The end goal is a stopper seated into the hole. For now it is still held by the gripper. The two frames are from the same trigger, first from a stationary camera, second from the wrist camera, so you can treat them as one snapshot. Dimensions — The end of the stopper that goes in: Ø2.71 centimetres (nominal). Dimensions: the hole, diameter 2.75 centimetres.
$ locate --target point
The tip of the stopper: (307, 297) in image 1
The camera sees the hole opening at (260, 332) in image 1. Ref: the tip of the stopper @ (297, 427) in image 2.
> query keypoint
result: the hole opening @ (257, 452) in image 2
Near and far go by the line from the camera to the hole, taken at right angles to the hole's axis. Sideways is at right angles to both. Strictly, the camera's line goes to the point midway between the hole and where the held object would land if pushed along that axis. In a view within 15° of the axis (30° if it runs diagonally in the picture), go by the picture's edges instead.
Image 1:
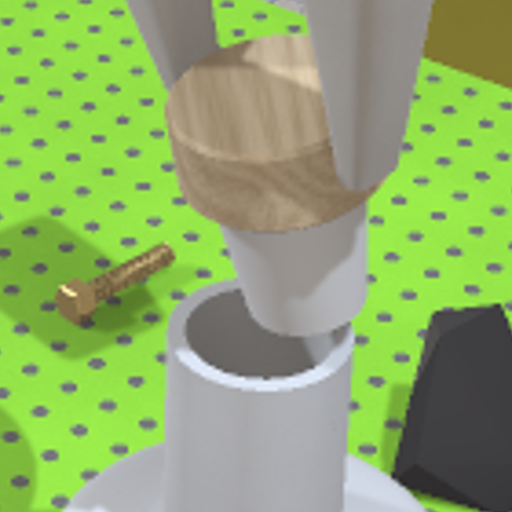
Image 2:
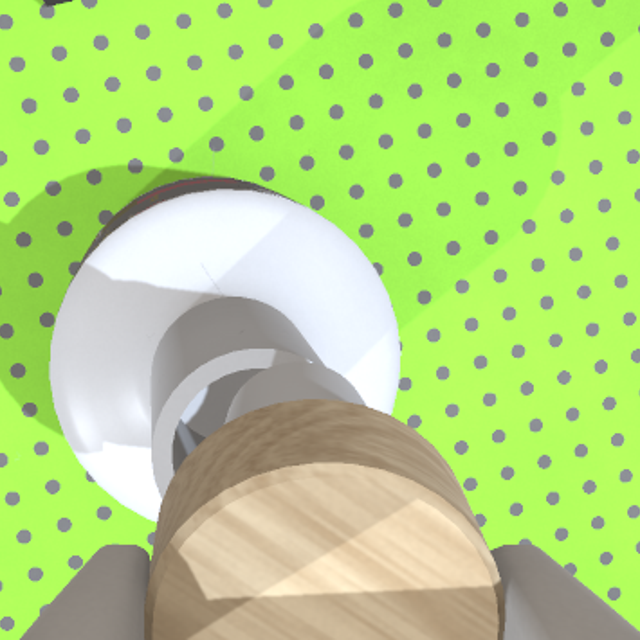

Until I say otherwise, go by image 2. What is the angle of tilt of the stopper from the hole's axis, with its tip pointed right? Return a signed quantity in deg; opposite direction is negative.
8
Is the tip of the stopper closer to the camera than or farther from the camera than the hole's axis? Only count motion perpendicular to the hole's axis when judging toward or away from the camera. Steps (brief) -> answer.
Image 2: tip at (297, 427), hole at (257, 452)
Image 1: tip at (307, 297), hole at (260, 332)
Let g be the gap along the axis, d the offset away from image 2's camera, and s the offset to the right in image 2
s ≈ 7.1 mm
In image 2 it looks -1.5 mm out along the axis: 0.36 g + 0.93 d - 0.06 s = -1.5
In image 1 it looks 6.7 mm out along the axis: 0.8 g - 0.55 d - 0.25 s = 6.7
Solving: g = 7.7 mm, d = -4.2 mm
So: Closer
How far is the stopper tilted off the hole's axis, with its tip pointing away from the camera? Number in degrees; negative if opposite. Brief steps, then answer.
If it were straight, the stopper would be seen about 20° from end-on
It's seen about 27° from end-on
Its rear end leans 27 - 20 = 7° farther from the camera, so its tip points closer to the camera
So: -7
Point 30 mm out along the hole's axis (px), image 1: (266, 196)
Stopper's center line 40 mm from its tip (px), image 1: (276, 117)
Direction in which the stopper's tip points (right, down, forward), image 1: [0.19, 0.83, 0.52]
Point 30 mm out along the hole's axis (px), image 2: (285, 534)
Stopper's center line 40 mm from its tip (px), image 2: (320, 599)
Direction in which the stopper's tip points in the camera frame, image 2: [0.00, -0.24, 0.97]
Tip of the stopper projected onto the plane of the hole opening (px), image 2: (289, 412)
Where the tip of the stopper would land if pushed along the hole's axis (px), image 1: (305, 332)
